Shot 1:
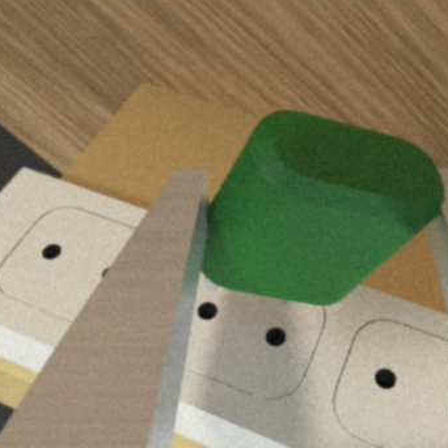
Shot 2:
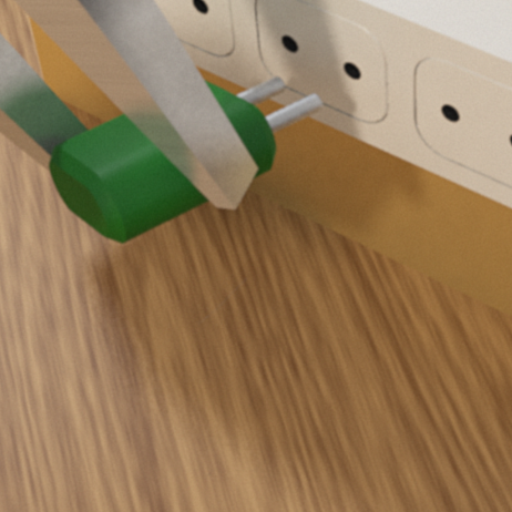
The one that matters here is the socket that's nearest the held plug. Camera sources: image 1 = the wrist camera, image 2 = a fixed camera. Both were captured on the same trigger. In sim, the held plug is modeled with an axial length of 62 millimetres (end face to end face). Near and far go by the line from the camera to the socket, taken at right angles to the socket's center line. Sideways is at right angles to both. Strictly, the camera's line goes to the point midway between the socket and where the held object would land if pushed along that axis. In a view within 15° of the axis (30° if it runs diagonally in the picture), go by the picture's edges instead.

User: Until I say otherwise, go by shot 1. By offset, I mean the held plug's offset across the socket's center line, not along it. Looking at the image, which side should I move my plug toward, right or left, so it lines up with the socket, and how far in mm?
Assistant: Left, 2.0 mm
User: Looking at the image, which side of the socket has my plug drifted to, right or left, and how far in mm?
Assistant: Right, 2.0 mm
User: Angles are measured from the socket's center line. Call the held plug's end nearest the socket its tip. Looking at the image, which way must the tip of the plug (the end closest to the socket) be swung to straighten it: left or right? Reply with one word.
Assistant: right
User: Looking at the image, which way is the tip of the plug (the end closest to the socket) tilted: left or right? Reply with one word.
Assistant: left
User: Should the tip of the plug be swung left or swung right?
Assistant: It should be swung right.
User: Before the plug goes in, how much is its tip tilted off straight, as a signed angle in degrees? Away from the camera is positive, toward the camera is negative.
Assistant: +10°
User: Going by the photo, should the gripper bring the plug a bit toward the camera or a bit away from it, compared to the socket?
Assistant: A bit toward the camera, 3.9 mm.
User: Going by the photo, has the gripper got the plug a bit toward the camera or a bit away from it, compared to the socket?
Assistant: A bit away from the camera, 3.9 mm.
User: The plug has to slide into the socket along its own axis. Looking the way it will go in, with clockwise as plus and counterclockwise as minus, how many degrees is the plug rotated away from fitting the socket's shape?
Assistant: -22°
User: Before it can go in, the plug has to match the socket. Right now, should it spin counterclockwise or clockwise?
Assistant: clockwise
